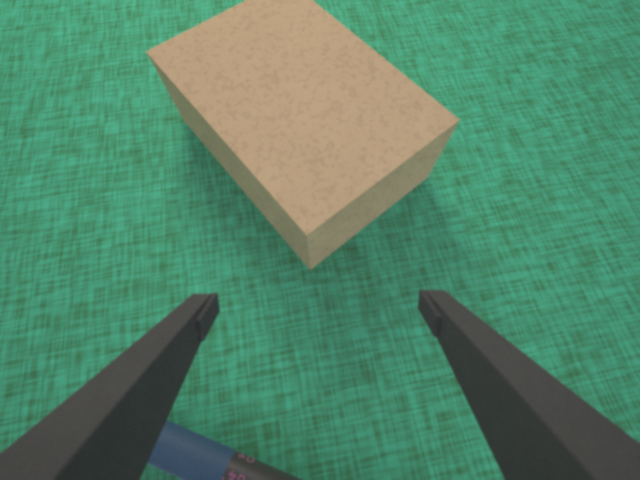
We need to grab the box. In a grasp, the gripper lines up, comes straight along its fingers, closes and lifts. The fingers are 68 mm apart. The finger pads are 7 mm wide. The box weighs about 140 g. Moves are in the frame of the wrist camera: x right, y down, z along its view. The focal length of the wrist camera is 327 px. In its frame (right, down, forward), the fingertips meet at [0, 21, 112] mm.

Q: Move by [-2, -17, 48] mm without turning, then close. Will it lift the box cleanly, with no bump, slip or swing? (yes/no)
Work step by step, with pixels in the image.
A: Open fingertips: [244, 247] and [383, 245]
Their height above the table: 19 mm
Way in: clear.
The fingers overlap it by 12 mm from their tips.
They meet a corner or a slope.
That's too steep for friction to hold.
Answer: no

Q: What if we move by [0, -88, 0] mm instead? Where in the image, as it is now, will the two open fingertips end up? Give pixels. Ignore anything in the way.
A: [219, 44] and [418, 42]

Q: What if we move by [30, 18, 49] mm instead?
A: [310, 319] and [448, 316]

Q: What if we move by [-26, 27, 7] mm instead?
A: [152, 373] and [340, 370]

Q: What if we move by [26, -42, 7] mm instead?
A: [297, 183] and [485, 180]
